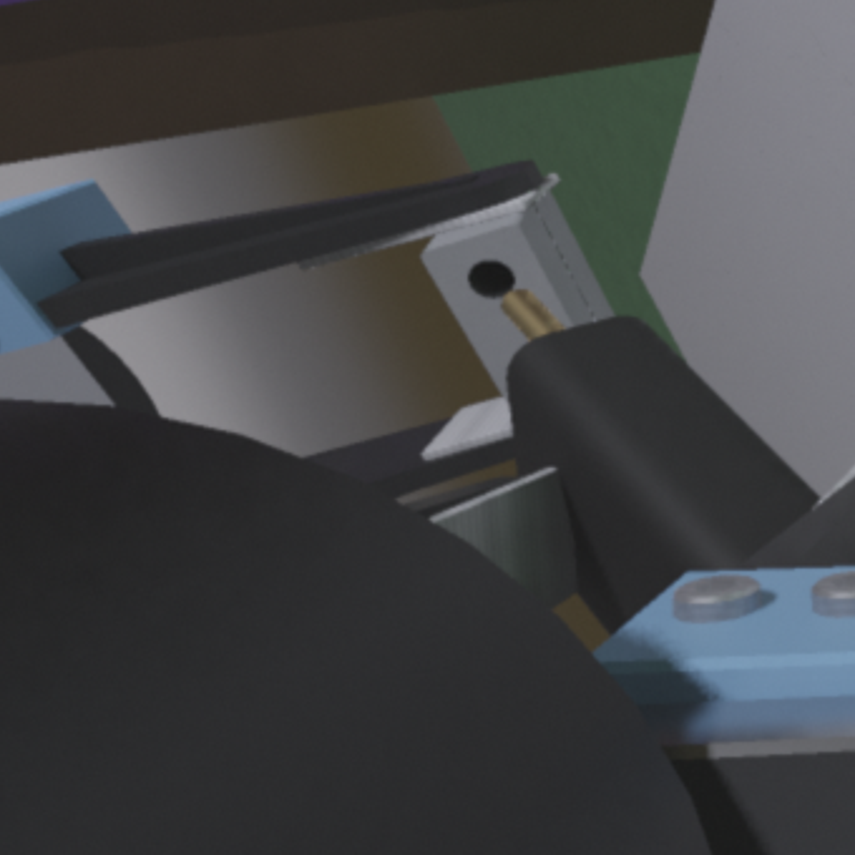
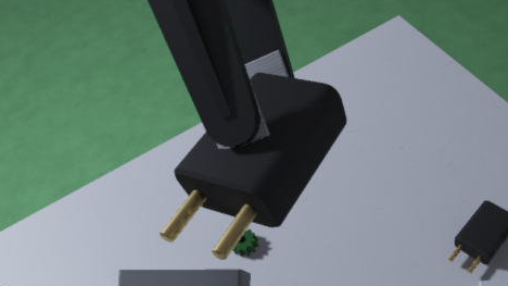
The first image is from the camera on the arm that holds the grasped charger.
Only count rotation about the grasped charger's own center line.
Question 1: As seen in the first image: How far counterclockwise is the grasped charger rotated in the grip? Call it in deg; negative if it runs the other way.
-17
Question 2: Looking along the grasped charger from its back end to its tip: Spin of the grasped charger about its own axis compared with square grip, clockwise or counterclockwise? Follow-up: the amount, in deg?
17° clockwise
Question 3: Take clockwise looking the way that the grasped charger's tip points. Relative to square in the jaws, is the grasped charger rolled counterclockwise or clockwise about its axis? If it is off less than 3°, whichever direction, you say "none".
Clockwise
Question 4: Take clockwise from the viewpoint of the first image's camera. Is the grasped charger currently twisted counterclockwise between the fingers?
No
